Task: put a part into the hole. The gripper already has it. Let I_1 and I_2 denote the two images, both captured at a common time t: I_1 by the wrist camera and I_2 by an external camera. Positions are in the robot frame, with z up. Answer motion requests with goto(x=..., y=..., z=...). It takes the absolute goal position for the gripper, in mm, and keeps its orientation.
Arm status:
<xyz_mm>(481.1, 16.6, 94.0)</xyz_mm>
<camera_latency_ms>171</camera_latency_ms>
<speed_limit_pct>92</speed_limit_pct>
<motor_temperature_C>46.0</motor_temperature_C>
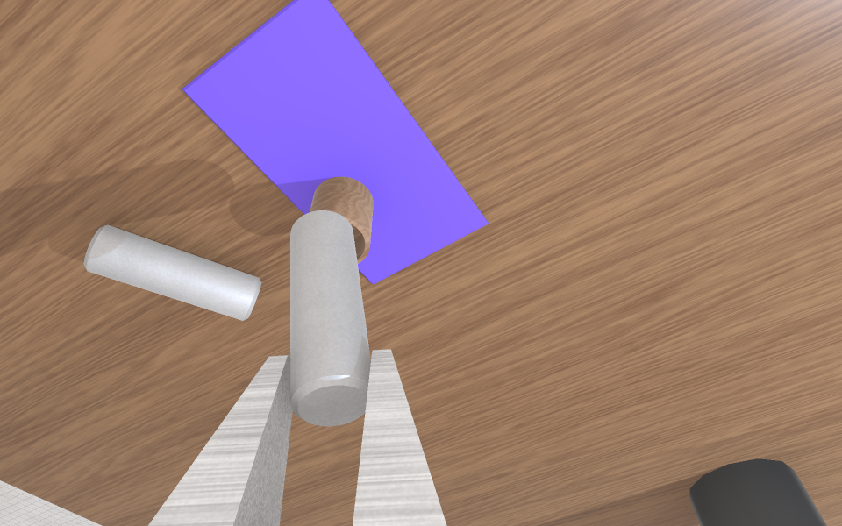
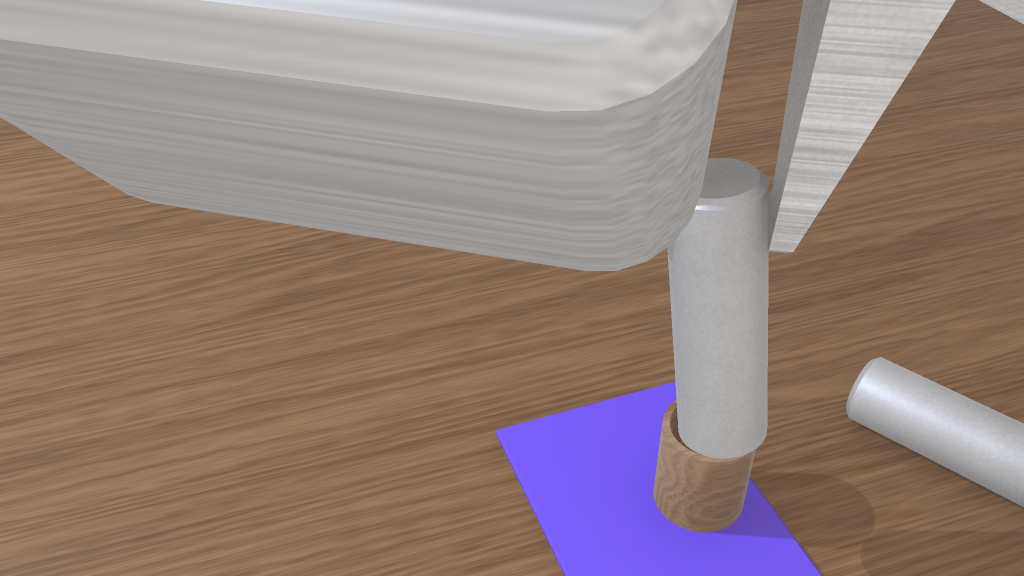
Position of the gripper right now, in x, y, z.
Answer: (481.1, 16.6, 94.0)
